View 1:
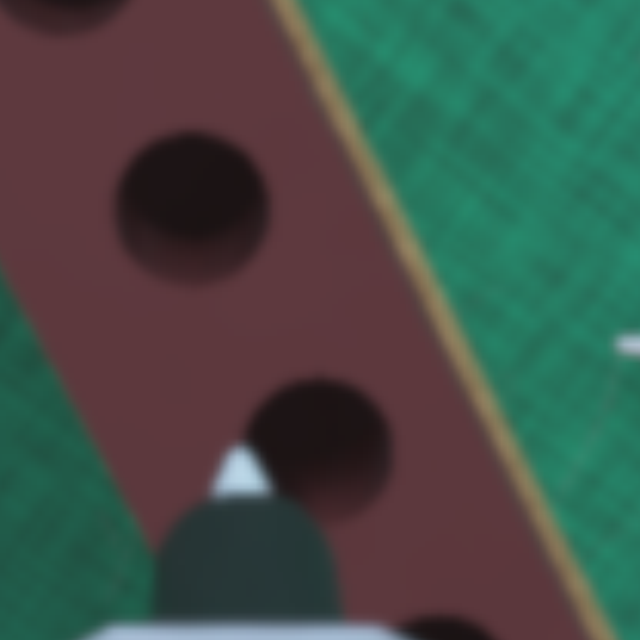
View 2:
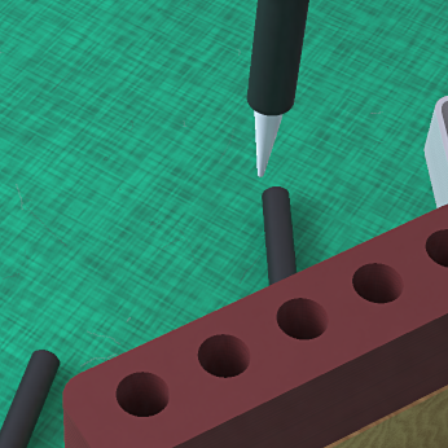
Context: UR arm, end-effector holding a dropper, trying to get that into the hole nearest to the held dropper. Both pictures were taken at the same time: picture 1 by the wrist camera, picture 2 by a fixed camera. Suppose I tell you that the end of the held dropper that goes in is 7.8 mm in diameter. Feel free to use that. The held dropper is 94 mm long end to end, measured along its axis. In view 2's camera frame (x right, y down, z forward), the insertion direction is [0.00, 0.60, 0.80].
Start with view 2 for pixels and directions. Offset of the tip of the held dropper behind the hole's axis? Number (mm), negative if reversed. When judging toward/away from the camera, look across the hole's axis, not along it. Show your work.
Tip at (260, 174), hole at (224, 355)
Gap along the axis ≈ 75.2 mm
Pushed straight in, it lands at (238, 345)
Its miss has a component of 12.5 px away from the viewer
Scale that way ≈ 2.76 px/mm
Offset = 12.5 / 2.76 = 4.5 mm
=> 4.5
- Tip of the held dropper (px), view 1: (239, 460)
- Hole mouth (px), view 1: (192, 209)
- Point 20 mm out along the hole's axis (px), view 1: (191, 248)
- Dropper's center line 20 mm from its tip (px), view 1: (243, 544)
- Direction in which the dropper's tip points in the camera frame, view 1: [0.00, -0.23, 0.97]
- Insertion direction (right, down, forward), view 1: [0.00, -0.23, 0.97]
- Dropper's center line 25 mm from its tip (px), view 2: (269, 105)
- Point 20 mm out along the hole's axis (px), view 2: (228, 315)
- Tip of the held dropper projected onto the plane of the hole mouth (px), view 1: (229, 256)
